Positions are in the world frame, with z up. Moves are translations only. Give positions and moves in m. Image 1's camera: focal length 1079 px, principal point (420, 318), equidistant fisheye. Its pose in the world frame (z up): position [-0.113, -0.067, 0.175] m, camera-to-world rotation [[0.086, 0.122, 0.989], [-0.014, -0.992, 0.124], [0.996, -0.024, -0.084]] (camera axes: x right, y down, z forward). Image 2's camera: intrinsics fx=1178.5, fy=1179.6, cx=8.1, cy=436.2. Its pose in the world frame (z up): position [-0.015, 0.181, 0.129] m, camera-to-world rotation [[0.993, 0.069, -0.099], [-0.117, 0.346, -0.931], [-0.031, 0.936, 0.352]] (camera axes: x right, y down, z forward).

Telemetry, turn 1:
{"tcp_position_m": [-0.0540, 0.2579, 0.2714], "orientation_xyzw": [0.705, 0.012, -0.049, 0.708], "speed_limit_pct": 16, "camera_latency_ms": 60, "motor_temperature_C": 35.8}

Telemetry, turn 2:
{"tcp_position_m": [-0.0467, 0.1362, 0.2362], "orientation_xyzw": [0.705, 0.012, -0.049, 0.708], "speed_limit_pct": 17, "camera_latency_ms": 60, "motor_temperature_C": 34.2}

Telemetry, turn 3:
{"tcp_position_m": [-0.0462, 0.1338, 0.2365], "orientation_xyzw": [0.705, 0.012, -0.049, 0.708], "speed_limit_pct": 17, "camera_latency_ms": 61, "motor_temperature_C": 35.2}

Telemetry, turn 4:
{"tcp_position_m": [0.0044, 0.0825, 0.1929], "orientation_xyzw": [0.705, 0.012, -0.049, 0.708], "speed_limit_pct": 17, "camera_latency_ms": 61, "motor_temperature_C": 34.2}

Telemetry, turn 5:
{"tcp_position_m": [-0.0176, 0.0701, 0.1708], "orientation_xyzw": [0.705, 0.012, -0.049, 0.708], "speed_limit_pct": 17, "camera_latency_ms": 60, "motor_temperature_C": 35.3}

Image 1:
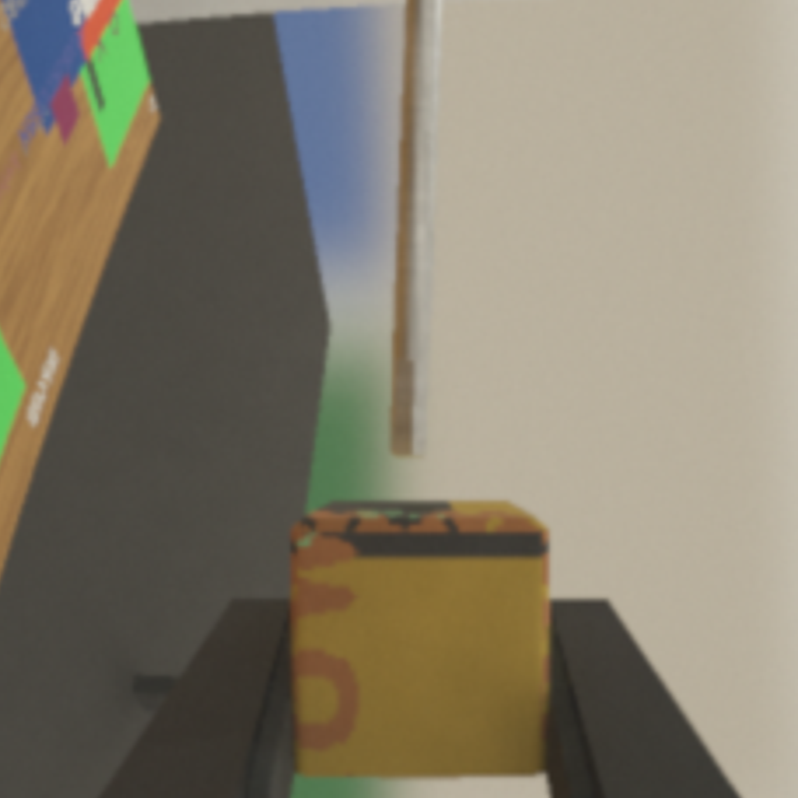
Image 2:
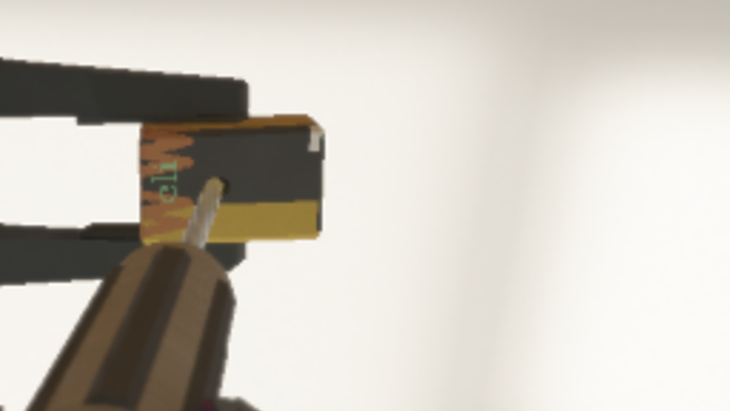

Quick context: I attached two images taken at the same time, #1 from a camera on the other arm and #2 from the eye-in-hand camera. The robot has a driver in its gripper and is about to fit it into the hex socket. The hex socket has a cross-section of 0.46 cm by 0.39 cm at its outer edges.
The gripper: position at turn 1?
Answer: [-0.0540, 0.2579, 0.2714]
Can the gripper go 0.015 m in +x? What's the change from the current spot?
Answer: [0.0150, 0.0000, 0.0000]
